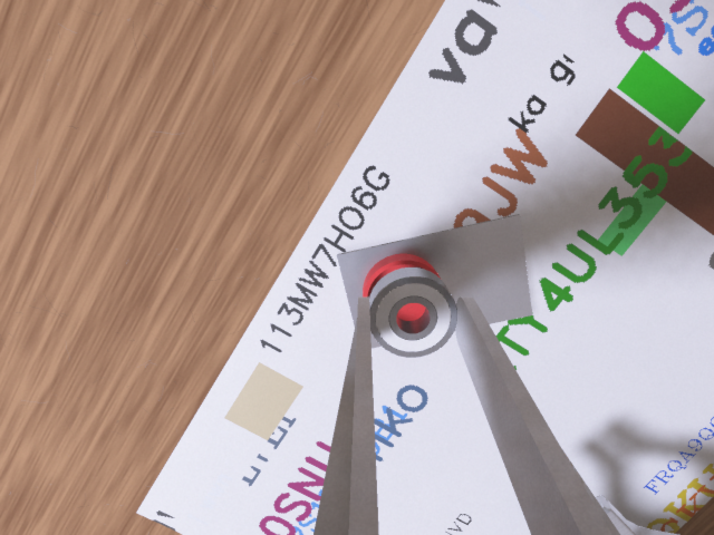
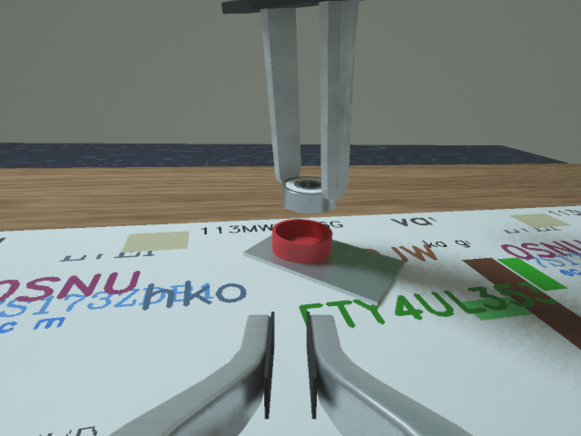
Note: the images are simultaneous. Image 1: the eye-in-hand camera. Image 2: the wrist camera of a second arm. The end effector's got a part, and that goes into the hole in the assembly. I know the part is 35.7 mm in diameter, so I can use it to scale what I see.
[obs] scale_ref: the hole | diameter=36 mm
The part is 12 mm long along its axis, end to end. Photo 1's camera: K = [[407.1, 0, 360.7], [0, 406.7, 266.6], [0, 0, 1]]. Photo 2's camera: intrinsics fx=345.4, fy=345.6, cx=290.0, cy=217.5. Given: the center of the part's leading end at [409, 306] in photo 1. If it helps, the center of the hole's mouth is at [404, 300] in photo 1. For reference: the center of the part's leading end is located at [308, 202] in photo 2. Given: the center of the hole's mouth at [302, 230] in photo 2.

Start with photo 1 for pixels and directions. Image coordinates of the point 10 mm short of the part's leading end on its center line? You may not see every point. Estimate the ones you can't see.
[412, 316]
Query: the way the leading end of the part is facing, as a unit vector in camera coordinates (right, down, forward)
[0.00, -0.30, 0.96]
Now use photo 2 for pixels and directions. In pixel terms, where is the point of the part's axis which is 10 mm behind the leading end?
[309, 188]
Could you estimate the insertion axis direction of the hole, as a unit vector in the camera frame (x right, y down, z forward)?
[-0.05, 0.92, 0.39]
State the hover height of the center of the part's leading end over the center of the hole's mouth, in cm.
1.90
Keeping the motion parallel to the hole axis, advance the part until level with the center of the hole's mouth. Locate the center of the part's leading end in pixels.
[306, 229]
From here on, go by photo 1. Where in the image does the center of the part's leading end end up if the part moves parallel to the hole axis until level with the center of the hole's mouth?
[405, 292]
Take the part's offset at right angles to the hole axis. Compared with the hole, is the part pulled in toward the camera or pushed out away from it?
Pulled in
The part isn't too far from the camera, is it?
No, it isn't.
